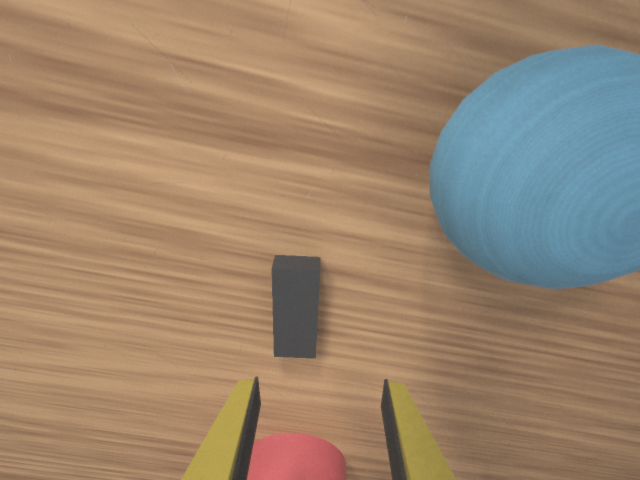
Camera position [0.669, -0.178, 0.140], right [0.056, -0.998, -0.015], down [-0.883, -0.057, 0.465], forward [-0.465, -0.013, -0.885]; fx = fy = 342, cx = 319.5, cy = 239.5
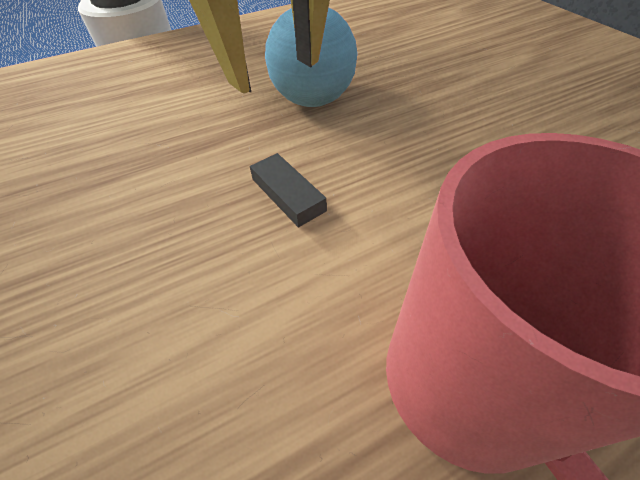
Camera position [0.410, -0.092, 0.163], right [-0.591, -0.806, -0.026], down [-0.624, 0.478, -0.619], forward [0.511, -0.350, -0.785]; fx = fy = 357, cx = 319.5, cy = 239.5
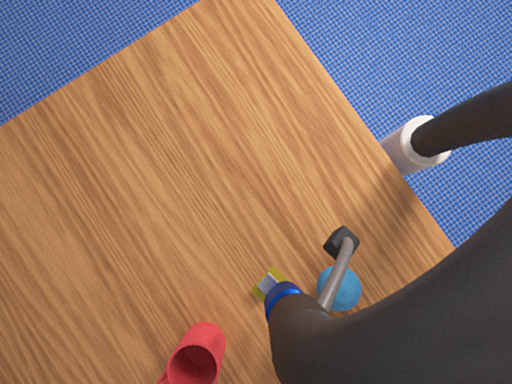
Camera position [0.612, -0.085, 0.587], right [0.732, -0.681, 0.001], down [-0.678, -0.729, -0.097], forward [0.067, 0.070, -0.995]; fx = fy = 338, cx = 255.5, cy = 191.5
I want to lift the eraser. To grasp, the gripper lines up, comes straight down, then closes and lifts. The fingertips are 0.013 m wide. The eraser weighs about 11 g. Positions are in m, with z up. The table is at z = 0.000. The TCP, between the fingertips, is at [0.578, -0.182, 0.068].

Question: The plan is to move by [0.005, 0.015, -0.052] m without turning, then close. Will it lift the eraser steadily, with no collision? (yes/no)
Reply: no
